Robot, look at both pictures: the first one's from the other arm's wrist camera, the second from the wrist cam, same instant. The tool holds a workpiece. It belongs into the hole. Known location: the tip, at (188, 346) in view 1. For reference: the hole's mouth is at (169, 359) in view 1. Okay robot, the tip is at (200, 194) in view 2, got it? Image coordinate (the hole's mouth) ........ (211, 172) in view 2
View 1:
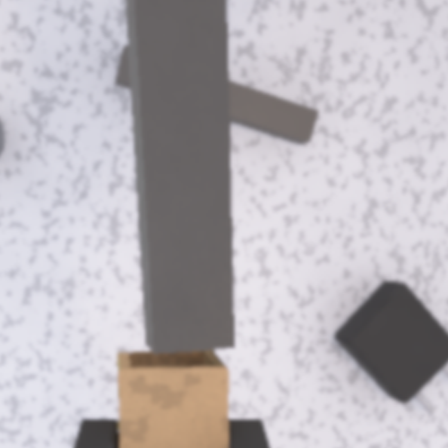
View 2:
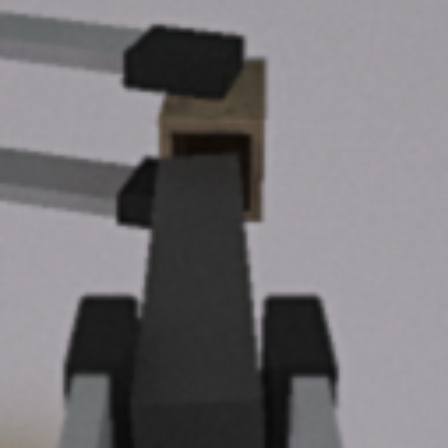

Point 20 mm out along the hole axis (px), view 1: (168, 235)
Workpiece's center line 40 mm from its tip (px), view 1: (177, 80)
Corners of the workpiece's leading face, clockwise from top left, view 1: (145, 344), (219, 340), (235, 348), (153, 353)
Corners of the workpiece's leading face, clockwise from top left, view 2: (158, 158), (238, 153), (241, 229), (164, 233)
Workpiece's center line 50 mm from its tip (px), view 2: (200, 311)
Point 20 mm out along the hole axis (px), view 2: (205, 214)
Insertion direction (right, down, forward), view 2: [0.06, -0.51, 0.86]
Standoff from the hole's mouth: 2.3 mm
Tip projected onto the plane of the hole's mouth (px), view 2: (201, 189)
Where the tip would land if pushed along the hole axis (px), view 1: (188, 360)
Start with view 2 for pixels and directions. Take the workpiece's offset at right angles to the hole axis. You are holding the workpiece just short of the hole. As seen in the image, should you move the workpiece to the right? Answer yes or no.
Yes
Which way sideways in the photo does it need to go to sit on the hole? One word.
right
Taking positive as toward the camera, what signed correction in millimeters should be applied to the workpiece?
+3.3 mm
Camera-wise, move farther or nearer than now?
Nearer
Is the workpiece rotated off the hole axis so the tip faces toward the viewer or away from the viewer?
Away
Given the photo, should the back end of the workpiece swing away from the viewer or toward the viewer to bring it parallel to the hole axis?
Away
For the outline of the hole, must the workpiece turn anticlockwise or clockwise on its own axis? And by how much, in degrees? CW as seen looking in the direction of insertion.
Clockwise, 3°
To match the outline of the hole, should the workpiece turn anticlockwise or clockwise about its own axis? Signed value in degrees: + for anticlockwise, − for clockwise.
-3
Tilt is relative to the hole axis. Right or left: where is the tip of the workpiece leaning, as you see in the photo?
left
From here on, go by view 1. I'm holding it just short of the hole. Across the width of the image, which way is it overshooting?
To the right.
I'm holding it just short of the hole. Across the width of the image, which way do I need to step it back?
To the left.
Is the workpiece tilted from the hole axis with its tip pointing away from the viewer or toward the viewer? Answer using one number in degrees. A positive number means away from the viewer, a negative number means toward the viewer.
-3
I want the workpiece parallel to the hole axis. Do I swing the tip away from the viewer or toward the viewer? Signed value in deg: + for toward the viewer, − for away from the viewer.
-3
